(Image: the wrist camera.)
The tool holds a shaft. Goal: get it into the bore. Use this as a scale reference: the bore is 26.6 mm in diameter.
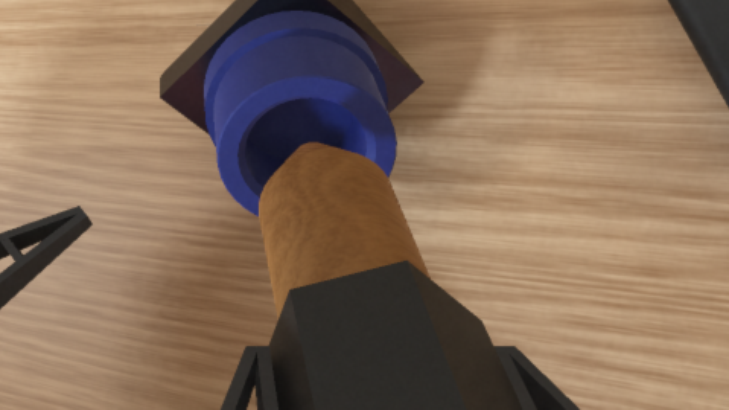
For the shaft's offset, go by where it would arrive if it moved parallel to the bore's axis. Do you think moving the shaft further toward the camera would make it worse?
Yes
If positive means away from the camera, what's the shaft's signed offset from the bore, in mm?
-4.7 mm
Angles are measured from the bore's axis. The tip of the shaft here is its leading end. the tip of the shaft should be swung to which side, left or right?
right
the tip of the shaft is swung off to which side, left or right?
left
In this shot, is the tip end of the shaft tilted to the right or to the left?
It's tilted to the left.
